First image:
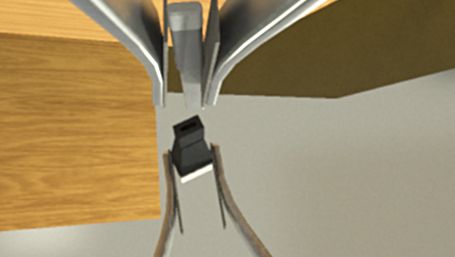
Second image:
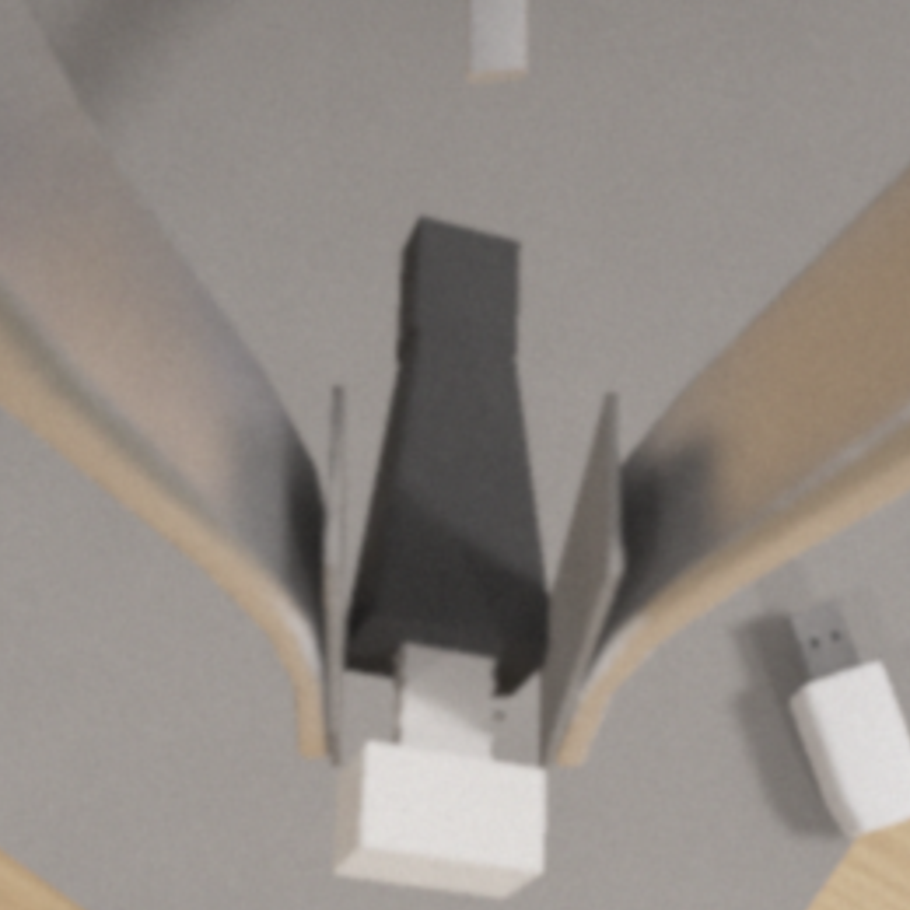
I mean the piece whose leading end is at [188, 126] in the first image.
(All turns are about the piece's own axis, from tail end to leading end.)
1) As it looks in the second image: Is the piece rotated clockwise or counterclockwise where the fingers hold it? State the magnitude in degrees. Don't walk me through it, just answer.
Clockwise, 17°
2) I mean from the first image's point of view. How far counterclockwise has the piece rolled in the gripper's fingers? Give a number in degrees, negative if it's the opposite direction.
+17
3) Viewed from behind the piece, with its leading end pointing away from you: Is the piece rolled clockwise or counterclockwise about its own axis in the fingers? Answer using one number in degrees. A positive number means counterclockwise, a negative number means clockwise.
-17
